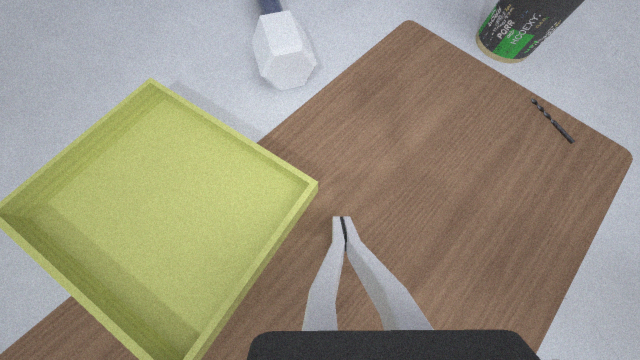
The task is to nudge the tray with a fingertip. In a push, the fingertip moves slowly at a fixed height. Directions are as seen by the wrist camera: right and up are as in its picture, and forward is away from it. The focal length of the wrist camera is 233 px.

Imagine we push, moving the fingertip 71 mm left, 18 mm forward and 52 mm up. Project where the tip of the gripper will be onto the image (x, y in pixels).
(242, 149)

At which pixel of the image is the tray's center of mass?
(172, 203)

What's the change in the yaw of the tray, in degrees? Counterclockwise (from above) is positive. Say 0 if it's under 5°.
26

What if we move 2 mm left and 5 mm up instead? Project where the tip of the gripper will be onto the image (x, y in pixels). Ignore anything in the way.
(338, 217)
